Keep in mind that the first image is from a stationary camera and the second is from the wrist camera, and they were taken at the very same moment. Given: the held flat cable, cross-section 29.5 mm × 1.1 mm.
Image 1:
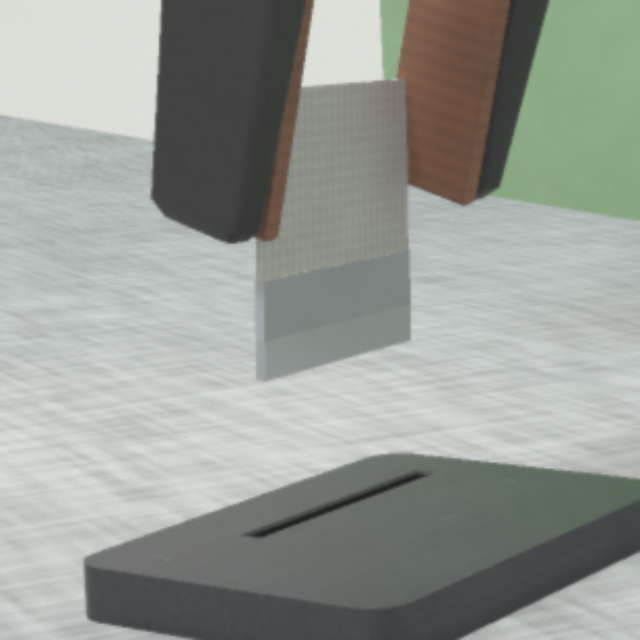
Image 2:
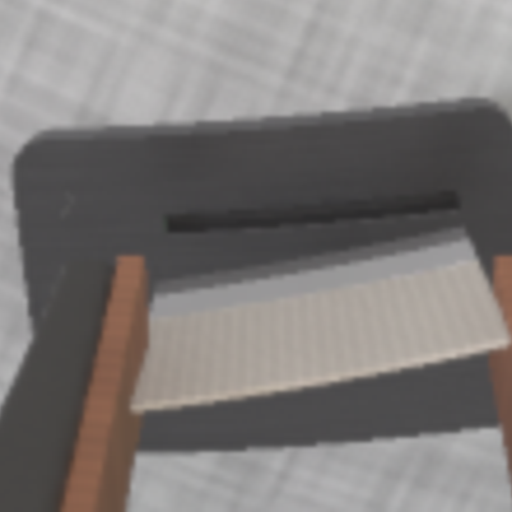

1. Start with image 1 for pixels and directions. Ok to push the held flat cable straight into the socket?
No. Turn the held flat cable 6° clockwise, as seen from its tail end. Then slide it straight in.
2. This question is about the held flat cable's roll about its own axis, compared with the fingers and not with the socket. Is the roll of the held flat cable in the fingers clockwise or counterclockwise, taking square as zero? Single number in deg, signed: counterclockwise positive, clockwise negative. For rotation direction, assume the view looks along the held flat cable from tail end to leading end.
11
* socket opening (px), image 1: (342, 502)
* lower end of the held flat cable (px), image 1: (337, 359)
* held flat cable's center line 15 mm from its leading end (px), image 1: (335, 216)
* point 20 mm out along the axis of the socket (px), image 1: (334, 314)
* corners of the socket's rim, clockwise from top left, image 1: (243, 535), (416, 471), (432, 472), (259, 537)
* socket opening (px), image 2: (311, 216)
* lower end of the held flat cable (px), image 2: (311, 262)
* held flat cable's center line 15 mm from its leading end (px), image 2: (316, 317)
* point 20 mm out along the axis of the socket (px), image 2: (310, 276)
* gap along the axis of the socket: 0.0152 m
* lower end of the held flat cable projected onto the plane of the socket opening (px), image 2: (311, 217)
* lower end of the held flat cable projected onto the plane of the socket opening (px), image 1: (343, 502)
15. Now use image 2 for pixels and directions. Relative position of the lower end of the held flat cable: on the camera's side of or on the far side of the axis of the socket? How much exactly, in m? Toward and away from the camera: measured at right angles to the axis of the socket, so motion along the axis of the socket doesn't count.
0.0002 m to the far side
